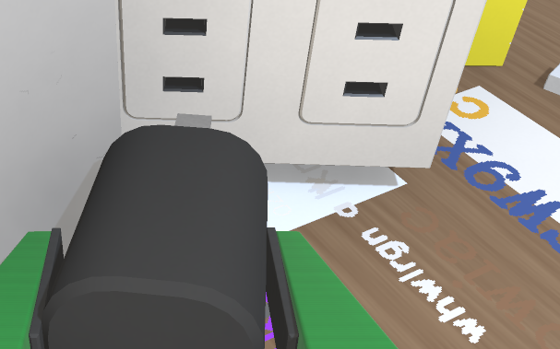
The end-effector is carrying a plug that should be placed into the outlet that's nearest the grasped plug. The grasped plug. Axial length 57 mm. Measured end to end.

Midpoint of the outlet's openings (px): (183, 56)
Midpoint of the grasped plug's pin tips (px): (193, 147)
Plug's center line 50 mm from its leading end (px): (157, 329)
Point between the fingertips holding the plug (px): (163, 249)
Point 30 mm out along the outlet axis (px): (178, 152)
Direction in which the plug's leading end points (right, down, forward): [0.13, -0.58, 0.81]
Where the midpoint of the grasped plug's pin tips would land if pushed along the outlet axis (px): (194, 103)
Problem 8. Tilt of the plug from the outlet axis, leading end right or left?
Right
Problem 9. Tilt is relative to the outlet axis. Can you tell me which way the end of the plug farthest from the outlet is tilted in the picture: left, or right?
Left
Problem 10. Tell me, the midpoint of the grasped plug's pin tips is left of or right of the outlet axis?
Right
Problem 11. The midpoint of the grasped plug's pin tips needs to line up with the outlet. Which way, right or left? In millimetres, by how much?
Left, 2.5 mm
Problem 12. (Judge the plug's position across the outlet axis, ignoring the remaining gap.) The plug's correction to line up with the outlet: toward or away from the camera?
Toward
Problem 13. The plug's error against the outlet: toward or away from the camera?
Away
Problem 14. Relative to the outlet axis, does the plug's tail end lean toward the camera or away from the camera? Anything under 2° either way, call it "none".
Toward
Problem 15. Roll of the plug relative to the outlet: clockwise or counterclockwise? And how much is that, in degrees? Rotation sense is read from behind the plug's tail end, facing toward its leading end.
0°
